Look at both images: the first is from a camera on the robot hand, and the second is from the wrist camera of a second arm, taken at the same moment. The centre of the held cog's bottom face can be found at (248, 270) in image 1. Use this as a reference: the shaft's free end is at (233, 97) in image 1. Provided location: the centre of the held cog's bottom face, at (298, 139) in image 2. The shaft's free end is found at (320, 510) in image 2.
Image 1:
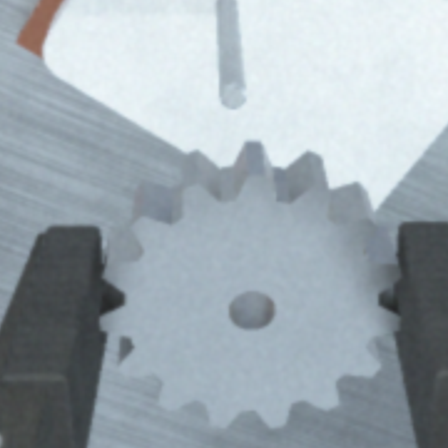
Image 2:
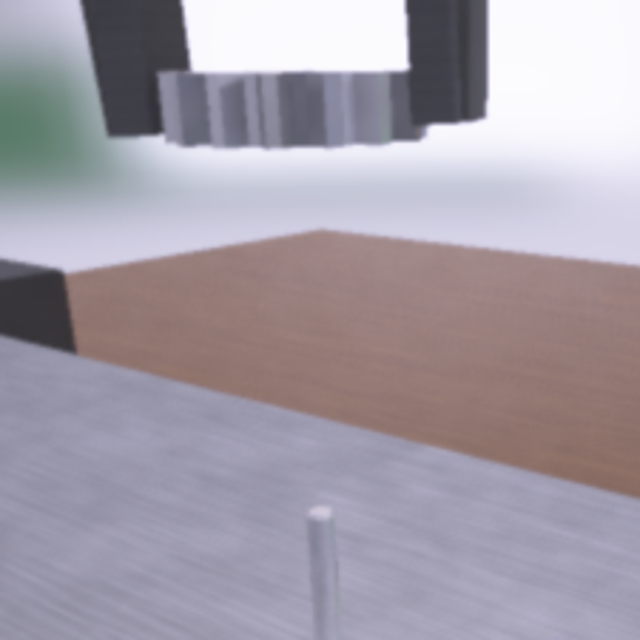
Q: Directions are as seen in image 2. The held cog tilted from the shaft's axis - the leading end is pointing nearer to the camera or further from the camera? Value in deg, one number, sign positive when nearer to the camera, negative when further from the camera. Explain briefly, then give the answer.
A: If it were straight, the held cog would be seen about 86° from end-on
It's seen about 86° from end-on
Its tail end leans 86 - 86 = 0°
Final answer: 0
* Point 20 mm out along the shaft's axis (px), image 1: (236, 137)
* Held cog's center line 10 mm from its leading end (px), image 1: (251, 305)
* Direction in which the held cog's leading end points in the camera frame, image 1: [-0.04, -0.49, 0.87]
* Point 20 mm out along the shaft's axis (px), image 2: (313, 417)
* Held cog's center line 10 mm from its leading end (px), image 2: (294, 79)
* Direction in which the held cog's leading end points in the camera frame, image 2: [0.01, 0.92, 0.40]
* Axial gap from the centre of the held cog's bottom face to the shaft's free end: 71.7 mm
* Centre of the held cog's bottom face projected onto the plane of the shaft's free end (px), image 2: (323, 509)
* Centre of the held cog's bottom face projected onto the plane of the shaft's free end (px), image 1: (235, 94)

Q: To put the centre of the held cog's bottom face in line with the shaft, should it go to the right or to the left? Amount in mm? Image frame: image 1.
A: Left, 0.4 mm
